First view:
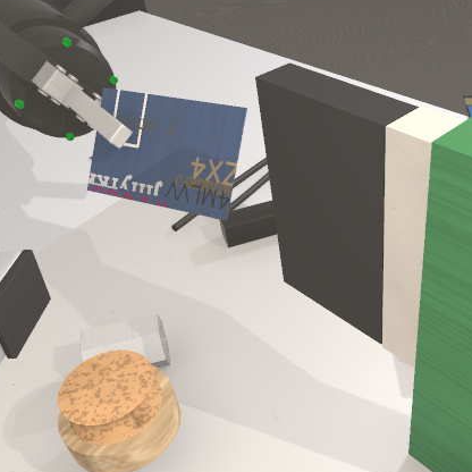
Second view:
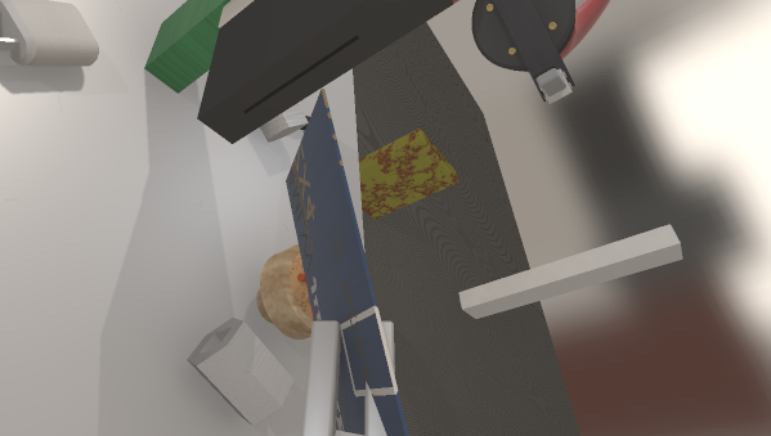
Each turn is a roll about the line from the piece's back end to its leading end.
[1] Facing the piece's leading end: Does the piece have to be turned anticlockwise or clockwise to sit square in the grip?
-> Clockwise
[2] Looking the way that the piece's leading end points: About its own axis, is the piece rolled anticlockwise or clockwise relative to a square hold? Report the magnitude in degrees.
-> Clockwise, 20.1 degrees
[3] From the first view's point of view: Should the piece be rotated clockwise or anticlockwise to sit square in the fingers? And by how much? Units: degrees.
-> Clockwise, 20.1 degrees
